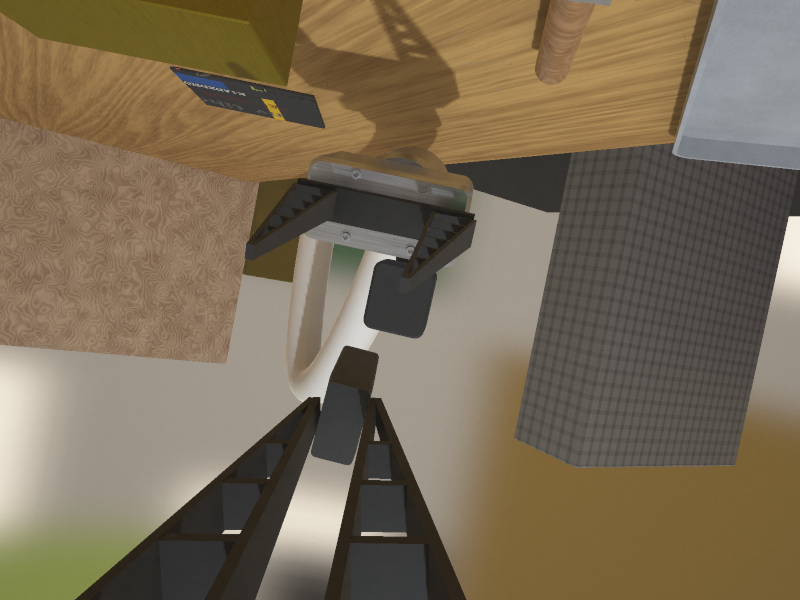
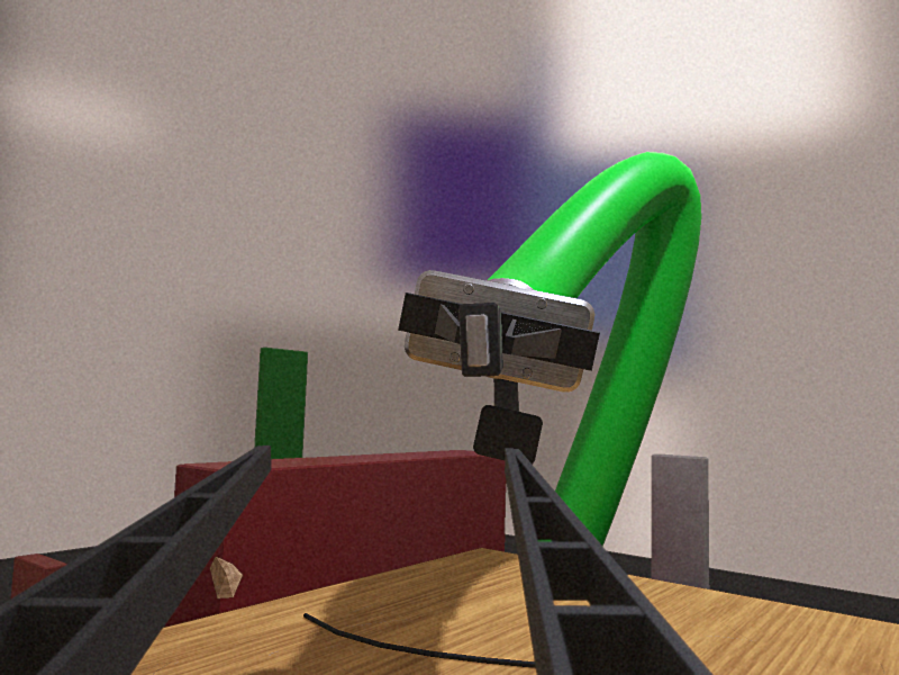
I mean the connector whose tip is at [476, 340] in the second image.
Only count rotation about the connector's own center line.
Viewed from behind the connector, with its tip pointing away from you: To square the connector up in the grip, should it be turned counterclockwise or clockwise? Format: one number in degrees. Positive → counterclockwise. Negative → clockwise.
14
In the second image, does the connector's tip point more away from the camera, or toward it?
toward
